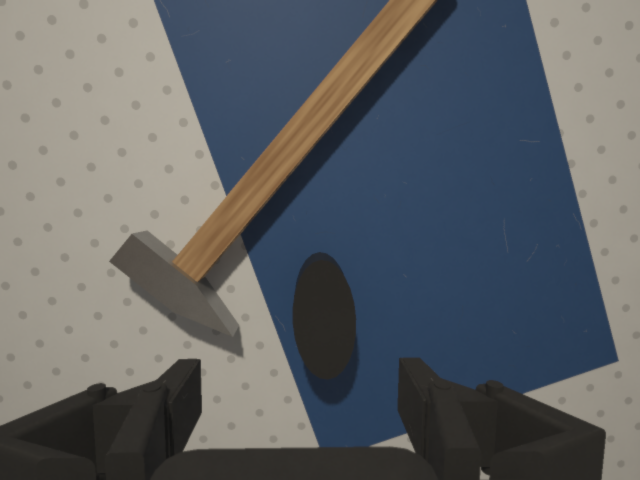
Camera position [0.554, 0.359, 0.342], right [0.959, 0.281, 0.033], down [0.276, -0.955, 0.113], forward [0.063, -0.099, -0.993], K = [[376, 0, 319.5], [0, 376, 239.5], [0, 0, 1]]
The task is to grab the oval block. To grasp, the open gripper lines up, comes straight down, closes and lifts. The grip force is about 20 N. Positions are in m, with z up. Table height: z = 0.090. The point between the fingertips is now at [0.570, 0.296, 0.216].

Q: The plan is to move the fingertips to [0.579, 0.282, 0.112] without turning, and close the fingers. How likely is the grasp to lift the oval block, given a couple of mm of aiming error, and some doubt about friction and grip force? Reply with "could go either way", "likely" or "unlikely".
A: likely

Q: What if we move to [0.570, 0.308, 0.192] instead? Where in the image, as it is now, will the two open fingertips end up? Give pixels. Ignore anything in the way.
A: [225, 329] and [392, 328]

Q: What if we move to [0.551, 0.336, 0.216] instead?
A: [178, 261] and [382, 262]

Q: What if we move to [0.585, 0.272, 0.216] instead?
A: [227, 455] and [418, 452]

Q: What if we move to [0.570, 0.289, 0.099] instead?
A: [248, 306] and [353, 306]

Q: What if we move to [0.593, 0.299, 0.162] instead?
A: [280, 336] and [419, 336]

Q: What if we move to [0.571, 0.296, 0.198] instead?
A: [216, 363] and [389, 362]

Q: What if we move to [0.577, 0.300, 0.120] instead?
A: [259, 303] and [373, 302]
